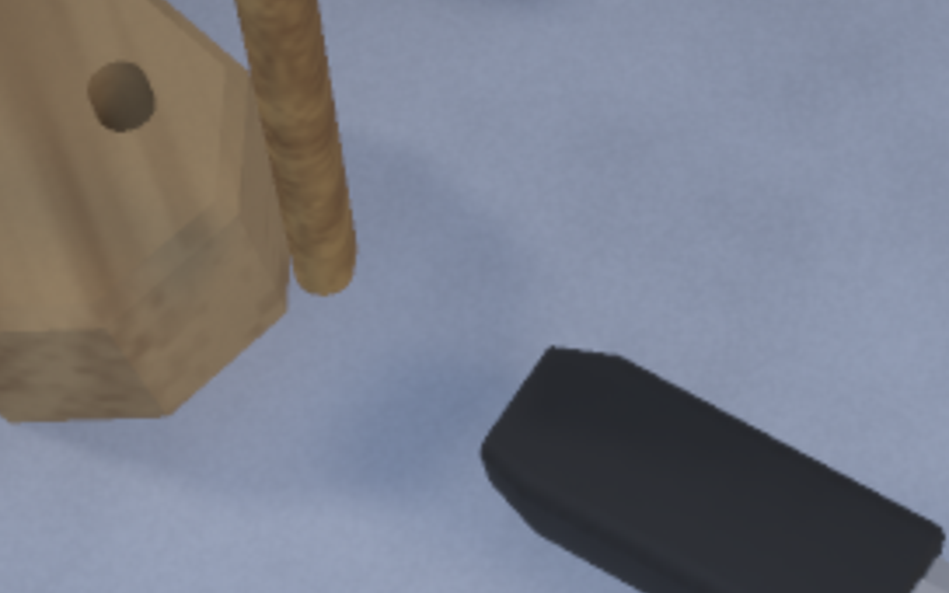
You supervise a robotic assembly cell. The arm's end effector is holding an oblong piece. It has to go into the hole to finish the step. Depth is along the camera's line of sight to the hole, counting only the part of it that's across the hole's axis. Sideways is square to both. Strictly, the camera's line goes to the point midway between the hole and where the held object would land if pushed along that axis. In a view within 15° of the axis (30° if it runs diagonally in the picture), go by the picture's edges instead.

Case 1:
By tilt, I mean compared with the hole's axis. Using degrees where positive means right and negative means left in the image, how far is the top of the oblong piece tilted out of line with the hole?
7°

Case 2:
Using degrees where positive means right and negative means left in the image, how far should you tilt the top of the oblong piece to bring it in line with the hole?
-7°

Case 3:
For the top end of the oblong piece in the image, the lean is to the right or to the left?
right

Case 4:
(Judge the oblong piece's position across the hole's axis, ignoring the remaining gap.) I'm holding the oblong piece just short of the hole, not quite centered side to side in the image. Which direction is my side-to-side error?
Rightward.

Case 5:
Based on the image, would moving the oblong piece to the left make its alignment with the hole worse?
No

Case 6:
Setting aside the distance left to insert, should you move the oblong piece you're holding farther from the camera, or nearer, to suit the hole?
Farther

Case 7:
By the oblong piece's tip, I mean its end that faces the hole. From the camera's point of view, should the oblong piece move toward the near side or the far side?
Toward the far side.

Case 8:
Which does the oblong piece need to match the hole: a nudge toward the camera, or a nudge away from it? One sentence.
It needs a nudge away from the camera.

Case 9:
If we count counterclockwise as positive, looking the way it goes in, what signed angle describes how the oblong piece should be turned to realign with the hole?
26°
